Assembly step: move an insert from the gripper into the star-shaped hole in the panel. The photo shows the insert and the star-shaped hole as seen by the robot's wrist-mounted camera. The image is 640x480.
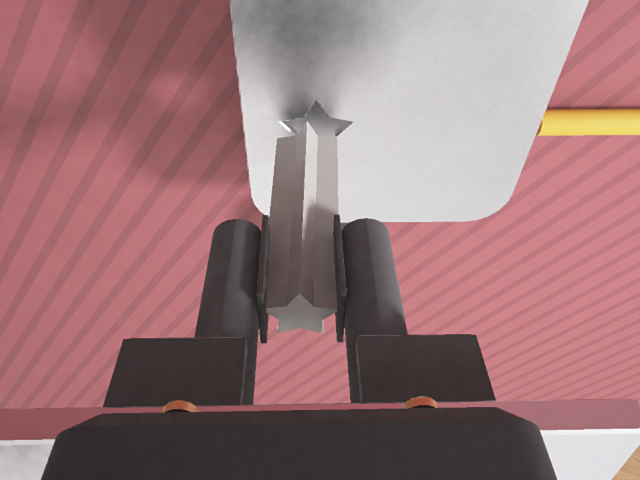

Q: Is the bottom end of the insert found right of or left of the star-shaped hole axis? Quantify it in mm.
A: 2.7 mm left
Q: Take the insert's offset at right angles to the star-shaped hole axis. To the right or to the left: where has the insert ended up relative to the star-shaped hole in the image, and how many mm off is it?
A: To the left, 2.7 mm
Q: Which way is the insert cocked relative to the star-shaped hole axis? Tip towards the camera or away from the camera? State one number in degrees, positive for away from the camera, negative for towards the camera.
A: -1
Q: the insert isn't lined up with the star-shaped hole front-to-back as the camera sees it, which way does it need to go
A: forward, toward the camera
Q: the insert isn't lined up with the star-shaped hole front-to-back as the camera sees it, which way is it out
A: back, away from the camera
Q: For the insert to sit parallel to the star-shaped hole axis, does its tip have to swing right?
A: No
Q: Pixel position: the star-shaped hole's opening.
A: (316, 131)
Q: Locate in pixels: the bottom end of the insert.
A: (307, 146)
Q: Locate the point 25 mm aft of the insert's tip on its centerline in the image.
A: (304, 210)
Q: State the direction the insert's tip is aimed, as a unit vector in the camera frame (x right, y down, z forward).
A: [0.01, -0.76, 0.65]
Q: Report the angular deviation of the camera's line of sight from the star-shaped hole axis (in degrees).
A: 38
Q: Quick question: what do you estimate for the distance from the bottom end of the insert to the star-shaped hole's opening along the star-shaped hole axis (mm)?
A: 5.3
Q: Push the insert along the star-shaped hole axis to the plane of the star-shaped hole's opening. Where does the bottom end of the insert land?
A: (307, 134)
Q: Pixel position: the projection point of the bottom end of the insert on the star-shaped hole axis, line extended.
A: (316, 143)
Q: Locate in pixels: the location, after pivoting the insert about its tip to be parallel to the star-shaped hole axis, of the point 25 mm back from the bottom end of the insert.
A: (308, 209)
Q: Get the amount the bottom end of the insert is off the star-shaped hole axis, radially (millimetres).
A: 2.9
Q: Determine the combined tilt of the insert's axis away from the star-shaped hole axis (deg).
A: 2
